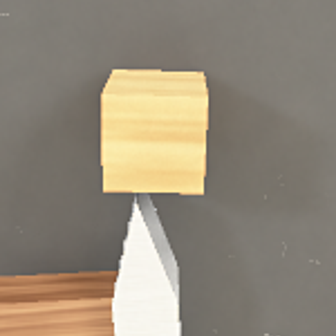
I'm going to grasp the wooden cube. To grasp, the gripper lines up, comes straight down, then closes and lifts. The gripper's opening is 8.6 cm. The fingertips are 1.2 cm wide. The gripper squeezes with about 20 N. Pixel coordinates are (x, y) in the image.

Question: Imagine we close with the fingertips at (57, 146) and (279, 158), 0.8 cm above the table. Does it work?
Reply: Yes
